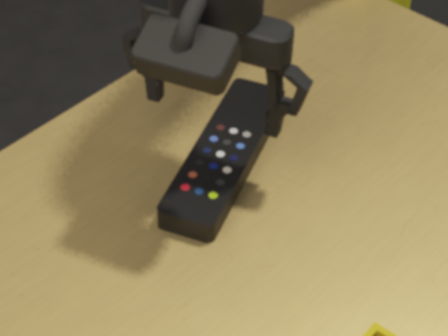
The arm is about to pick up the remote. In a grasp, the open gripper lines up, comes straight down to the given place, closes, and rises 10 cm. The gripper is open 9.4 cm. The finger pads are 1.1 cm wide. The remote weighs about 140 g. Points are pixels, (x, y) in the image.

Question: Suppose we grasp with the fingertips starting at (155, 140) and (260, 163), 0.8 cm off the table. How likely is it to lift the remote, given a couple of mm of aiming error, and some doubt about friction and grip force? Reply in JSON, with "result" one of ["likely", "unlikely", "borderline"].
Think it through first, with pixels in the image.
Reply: Way in: clear.
The fingers overlap it by 1.2 cm from their tips.
Width at the pads: 4.9 cm
Once gripped, the pads press on it head-on.
Weight: about 140 g
Center of mass: (225, 154), 0.1 cm horizontally from the middle of where it's gripped
The pads can hold that.
Answer: {"result": "likely"}
